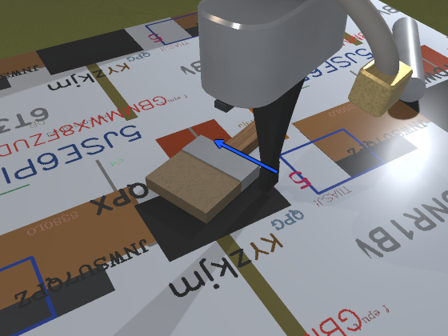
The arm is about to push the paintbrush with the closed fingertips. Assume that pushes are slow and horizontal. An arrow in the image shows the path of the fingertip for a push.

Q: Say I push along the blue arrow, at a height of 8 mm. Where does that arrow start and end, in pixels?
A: From [276, 171] to [215, 141]

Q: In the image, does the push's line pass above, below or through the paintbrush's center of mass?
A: Above it

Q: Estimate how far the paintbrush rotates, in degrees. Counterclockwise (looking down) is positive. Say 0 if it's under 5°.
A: 34
